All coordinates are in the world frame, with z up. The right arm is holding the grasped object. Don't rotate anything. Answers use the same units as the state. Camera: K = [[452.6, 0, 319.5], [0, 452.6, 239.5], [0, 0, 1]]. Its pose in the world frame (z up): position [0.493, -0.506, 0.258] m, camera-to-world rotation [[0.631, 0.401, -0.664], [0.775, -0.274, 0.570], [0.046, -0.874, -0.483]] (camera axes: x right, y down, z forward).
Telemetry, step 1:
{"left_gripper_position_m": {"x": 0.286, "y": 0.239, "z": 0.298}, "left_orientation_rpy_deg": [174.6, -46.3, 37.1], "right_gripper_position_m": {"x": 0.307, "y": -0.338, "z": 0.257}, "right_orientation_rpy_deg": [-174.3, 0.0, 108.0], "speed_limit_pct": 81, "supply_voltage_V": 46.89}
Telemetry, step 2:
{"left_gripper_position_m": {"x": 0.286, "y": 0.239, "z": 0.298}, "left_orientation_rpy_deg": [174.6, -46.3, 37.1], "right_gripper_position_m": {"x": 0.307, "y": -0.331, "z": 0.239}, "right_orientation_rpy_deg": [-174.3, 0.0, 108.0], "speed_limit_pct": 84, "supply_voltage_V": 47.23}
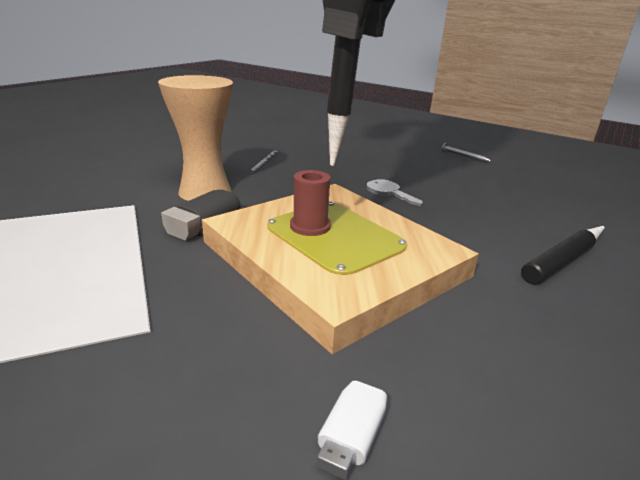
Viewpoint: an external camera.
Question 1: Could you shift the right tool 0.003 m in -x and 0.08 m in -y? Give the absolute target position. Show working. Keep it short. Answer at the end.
Now at {"x": 0.307, "y": -0.331, "z": 0.239}
Move by {"x": -0.003, "y": -0.080, "z": 0.000}
x: 0.307 - 0.003 = 0.304
y: -0.331 - 0.080 = -0.411
z: 0.239 + 0.000 = 0.239
Answer: {"x": 0.304, "y": -0.411, "z": 0.239}
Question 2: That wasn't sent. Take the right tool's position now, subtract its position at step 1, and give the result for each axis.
{"x": 0.000, "y": 0.007, "z": -0.018}
